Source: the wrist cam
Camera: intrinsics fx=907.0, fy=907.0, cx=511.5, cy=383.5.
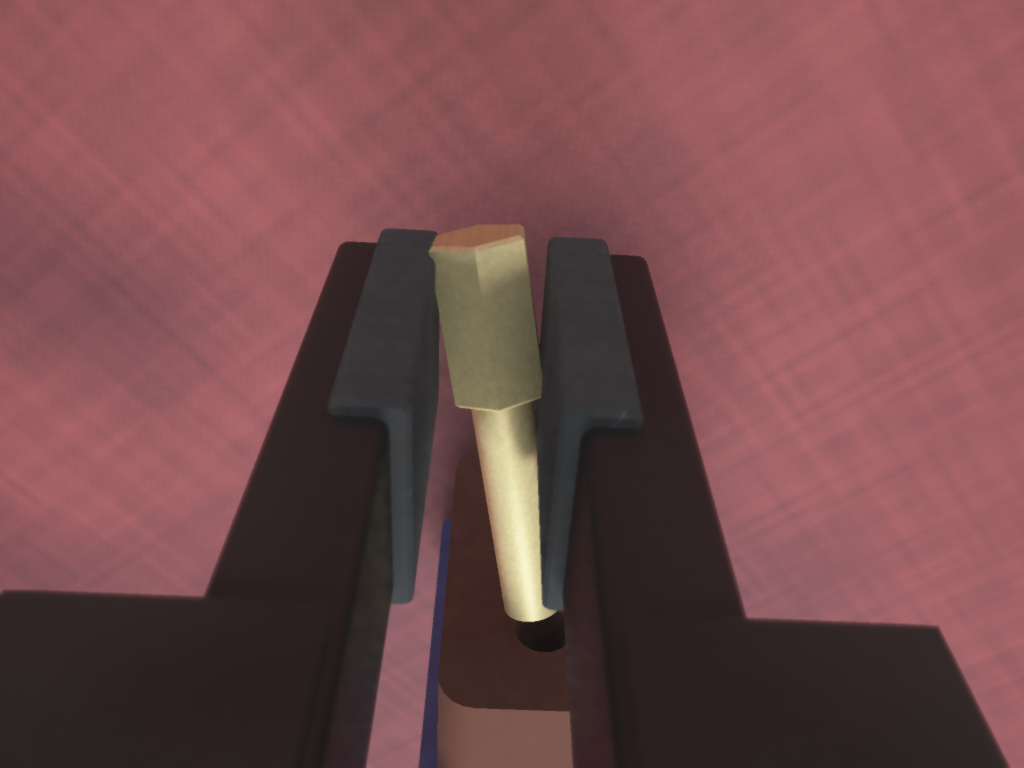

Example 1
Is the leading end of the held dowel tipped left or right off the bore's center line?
right

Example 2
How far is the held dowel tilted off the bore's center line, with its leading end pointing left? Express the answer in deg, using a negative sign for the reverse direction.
-12

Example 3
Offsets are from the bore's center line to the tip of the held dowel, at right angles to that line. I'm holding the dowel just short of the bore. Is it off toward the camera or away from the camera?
It's off toward the camera.

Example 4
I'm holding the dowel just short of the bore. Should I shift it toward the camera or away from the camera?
I should shift it away from the camera.

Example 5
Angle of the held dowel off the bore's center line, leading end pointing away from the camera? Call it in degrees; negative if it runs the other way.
-10

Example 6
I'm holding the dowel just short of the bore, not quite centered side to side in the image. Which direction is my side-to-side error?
Leftward.

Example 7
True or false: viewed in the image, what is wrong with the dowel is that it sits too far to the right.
False

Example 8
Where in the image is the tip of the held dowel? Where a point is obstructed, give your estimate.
[532, 603]

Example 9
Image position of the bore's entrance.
[543, 629]

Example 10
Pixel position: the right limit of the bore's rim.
[571, 632]

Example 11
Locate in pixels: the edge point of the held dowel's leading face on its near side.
[529, 621]

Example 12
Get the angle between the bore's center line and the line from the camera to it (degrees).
42°

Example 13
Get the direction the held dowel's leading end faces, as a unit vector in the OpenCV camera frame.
[0.13, 0.92, 0.37]

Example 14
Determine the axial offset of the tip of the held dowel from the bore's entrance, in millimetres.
7 mm

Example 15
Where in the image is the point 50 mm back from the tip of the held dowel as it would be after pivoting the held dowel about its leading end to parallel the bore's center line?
[563, 278]

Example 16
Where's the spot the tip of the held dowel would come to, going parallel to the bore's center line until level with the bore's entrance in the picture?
[529, 639]

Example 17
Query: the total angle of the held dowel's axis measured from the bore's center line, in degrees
15°
